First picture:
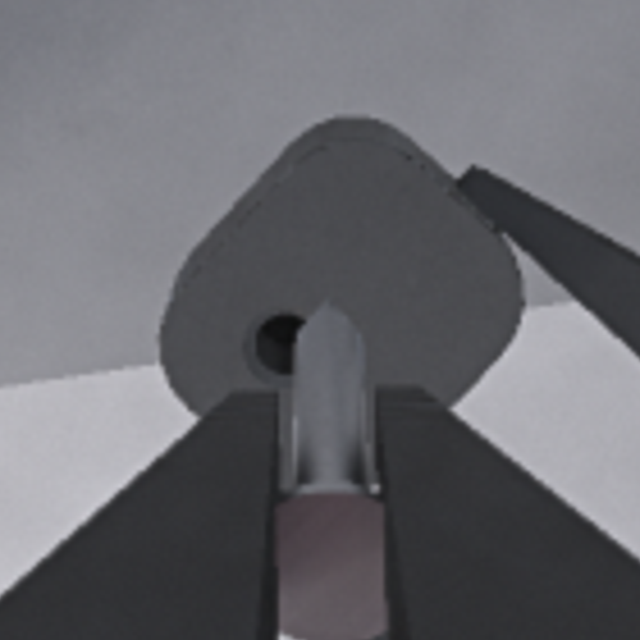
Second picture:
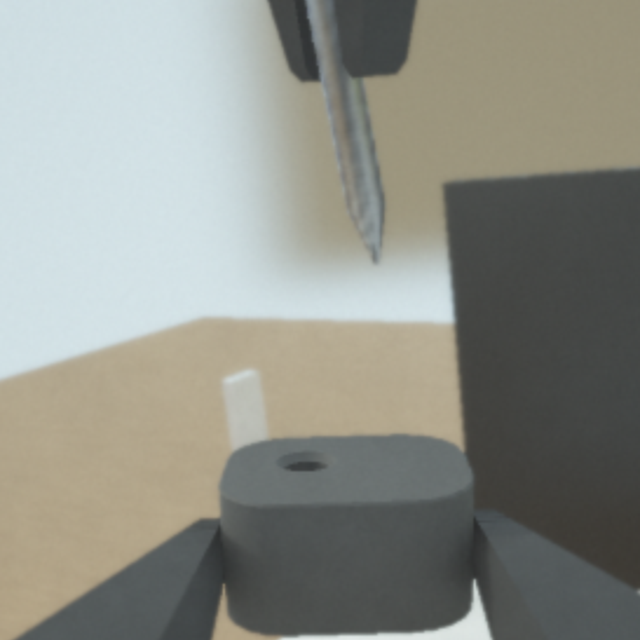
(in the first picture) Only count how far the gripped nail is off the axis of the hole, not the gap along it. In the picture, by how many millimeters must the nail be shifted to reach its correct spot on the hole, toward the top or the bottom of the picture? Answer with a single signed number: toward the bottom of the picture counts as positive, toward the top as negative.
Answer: +9.5 mm

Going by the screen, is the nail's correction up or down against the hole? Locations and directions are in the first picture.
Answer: The correction is down on the screen.

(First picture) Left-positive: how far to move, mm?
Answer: 3.5 mm

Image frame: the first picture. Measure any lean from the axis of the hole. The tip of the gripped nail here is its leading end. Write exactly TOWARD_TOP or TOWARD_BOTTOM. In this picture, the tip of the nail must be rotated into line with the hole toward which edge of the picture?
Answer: TOWARD_BOTTOM

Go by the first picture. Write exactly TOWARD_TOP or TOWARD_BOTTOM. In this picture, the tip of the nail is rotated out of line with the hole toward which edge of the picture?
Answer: TOWARD_TOP
